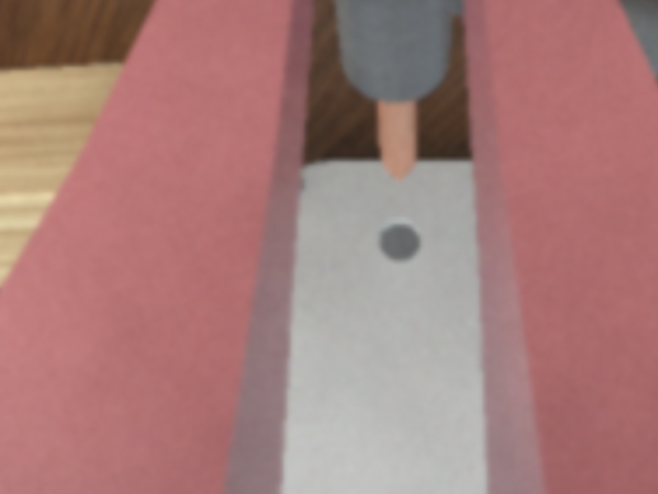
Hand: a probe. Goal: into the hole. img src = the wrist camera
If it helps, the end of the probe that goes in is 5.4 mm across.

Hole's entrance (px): [399, 239]
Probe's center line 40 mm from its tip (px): [395, 47]
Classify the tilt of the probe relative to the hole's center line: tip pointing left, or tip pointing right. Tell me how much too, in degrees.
0°
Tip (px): [399, 179]
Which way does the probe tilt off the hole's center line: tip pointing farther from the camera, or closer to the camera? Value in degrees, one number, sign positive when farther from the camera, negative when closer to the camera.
0
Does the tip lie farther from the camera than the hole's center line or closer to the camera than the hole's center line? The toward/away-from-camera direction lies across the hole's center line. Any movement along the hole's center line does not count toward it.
Closer
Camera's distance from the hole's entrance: 18.5 cm
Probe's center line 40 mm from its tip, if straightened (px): [395, 48]
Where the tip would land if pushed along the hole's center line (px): [401, 258]
